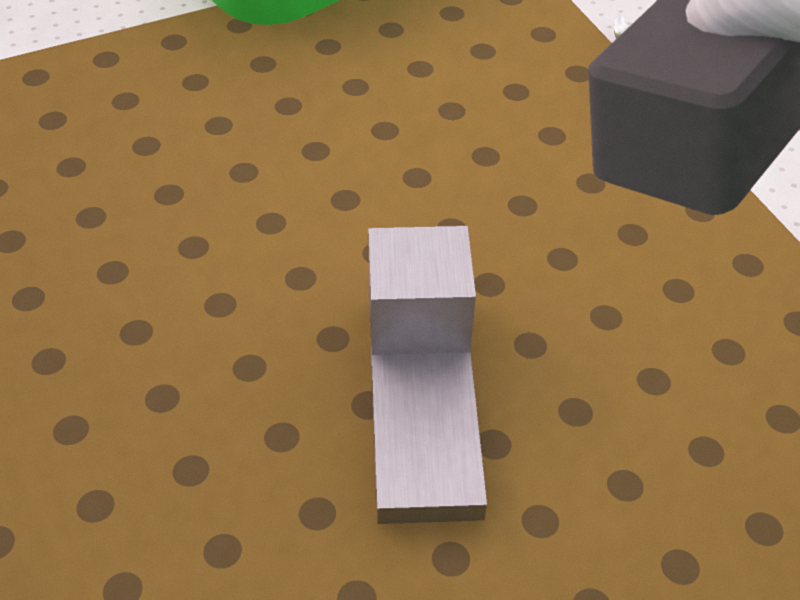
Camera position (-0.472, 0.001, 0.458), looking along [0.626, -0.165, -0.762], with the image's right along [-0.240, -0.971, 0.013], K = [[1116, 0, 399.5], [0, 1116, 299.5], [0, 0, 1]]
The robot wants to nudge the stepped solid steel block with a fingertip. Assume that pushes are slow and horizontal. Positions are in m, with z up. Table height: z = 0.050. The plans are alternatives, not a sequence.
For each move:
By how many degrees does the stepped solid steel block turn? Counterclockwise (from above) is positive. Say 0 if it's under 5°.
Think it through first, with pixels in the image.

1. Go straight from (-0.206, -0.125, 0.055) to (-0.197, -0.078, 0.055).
Center of mass: (421, 341)
Path: (521, 393) to (413, 396)
Looking along the push, its line passes 0.020 m left of the center of mass.
Pushing on the left turns it clockwise.
Answer: -32

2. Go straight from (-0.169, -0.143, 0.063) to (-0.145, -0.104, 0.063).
Center of mass: (421, 341)
Path: (535, 312) to (438, 288)
Looking along the push, its line passes 0.037 m right of the center of mass.
Pushing on the right turns it counterclockwise.
Answer: 18
